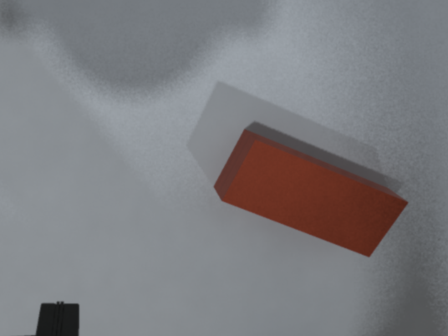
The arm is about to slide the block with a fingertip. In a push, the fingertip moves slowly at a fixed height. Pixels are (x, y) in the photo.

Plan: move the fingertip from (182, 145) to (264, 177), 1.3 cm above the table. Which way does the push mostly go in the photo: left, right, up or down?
right

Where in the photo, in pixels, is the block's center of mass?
(307, 194)

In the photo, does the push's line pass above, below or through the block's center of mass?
Through it

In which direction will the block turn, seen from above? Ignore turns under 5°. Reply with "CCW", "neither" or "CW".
neither
